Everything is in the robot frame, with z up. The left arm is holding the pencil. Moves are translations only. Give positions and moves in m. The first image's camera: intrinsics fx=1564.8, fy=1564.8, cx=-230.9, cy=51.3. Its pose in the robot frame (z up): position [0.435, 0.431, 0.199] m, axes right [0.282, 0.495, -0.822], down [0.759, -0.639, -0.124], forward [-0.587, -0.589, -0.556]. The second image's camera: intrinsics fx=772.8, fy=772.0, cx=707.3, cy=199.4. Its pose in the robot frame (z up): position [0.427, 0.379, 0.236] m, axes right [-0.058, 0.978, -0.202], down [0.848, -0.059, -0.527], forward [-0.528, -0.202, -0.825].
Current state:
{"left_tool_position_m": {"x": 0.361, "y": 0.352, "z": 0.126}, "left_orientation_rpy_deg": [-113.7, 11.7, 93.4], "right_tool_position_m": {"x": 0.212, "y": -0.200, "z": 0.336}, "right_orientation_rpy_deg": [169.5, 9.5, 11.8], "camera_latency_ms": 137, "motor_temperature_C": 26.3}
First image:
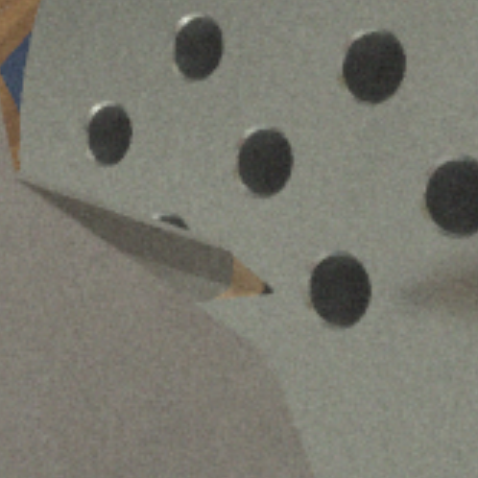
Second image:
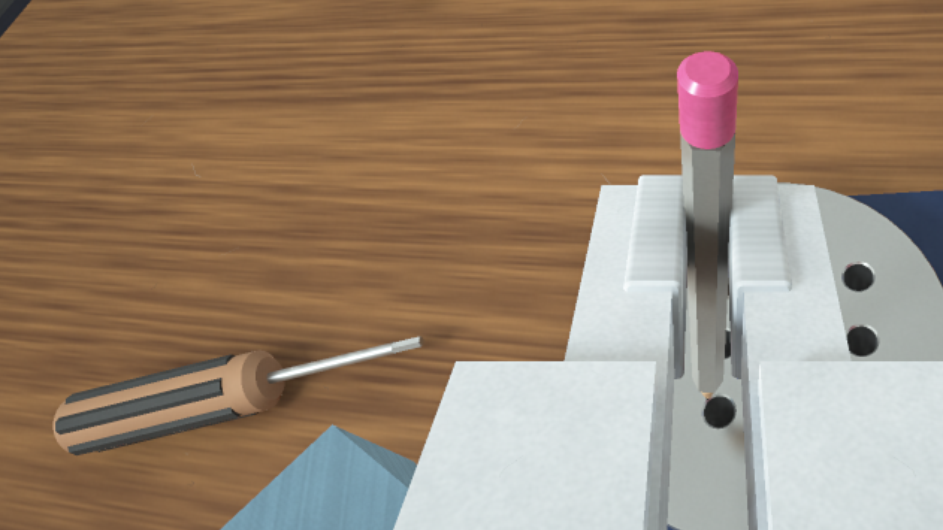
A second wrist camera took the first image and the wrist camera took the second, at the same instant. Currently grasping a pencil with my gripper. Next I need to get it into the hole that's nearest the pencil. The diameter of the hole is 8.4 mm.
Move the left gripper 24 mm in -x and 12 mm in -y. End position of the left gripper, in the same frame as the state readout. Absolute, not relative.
{"x": 0.337, "y": 0.340, "z": 0.126}
